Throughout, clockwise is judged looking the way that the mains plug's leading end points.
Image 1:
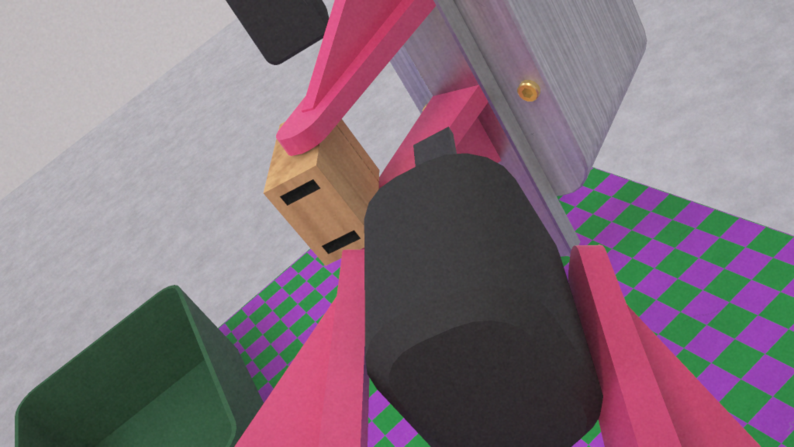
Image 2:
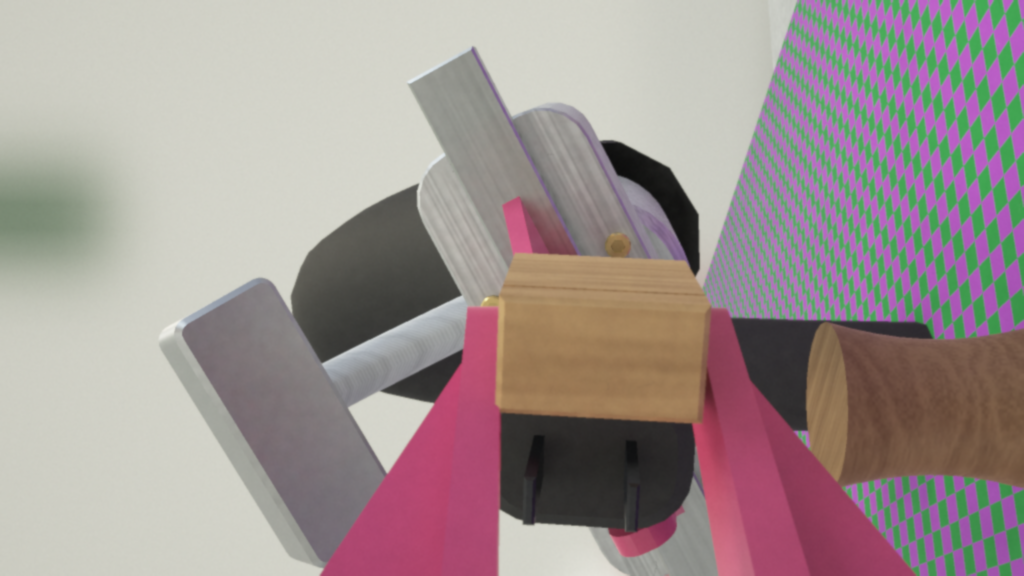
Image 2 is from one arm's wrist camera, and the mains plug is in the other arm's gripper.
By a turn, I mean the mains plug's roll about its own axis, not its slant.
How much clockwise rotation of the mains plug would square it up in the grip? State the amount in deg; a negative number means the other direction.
30

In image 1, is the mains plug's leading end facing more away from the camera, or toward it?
away

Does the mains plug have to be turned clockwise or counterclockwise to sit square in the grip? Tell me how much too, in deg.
30° clockwise
